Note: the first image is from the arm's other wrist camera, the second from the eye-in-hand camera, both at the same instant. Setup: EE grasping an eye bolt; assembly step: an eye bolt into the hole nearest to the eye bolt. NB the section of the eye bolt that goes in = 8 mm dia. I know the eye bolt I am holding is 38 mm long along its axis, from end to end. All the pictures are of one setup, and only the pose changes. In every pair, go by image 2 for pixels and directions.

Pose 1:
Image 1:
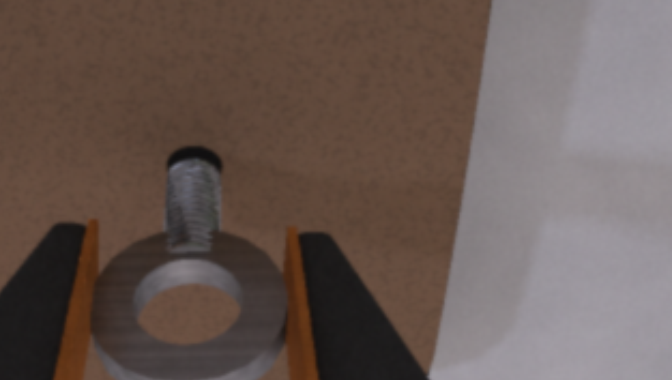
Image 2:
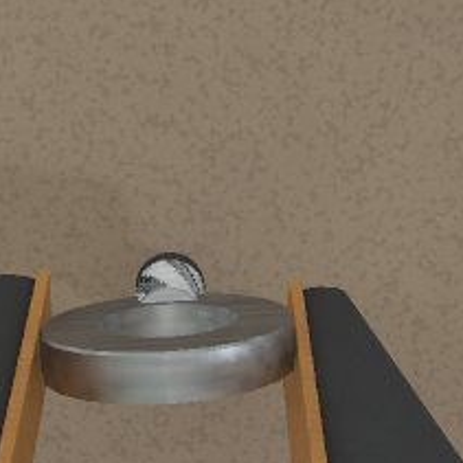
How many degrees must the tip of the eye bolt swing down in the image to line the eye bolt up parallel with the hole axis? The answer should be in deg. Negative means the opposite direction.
0
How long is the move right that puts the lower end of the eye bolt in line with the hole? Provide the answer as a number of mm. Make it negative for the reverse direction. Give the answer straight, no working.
0.0
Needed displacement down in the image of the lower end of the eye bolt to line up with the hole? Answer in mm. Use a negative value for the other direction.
0.0
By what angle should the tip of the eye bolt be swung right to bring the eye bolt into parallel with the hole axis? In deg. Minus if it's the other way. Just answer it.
0
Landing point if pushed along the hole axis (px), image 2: [170, 286]

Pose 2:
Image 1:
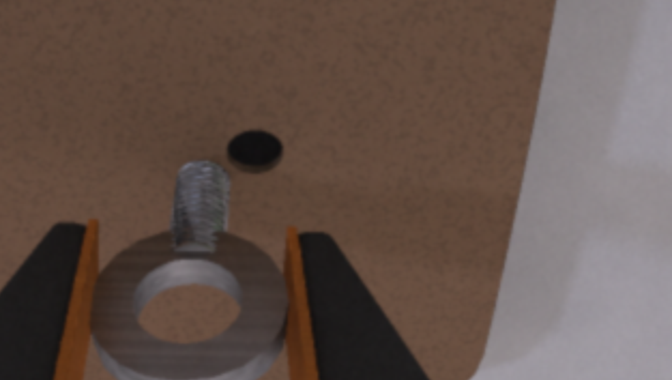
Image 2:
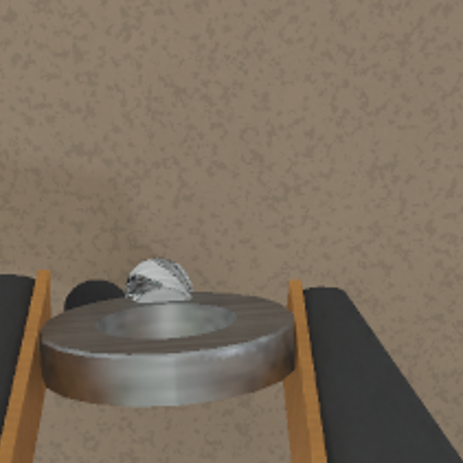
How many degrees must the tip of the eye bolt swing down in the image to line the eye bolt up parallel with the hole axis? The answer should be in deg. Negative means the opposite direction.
-1
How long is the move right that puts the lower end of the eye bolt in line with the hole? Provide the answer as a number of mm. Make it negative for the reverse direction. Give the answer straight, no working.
-7.3
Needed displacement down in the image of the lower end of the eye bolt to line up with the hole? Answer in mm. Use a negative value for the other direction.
3.4
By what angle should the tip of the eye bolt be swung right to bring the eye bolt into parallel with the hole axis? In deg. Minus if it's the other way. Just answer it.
3
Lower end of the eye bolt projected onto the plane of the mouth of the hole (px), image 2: [158, 285]
